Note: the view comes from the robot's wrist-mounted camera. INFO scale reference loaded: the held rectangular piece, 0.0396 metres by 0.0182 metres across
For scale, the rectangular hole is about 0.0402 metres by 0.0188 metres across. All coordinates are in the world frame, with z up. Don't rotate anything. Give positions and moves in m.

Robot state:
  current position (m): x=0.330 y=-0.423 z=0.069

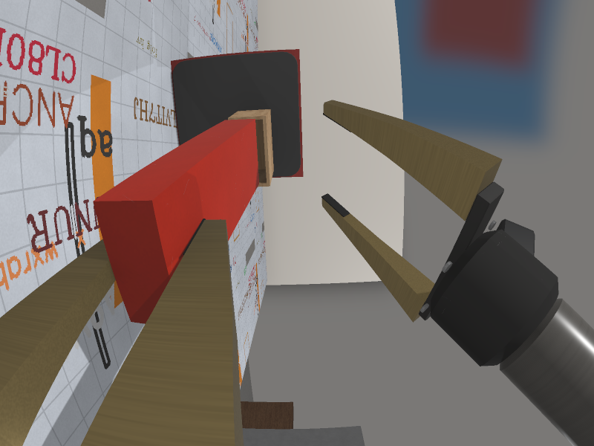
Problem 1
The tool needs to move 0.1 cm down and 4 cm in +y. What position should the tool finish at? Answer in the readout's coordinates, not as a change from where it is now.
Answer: x=0.330 y=-0.383 z=0.068
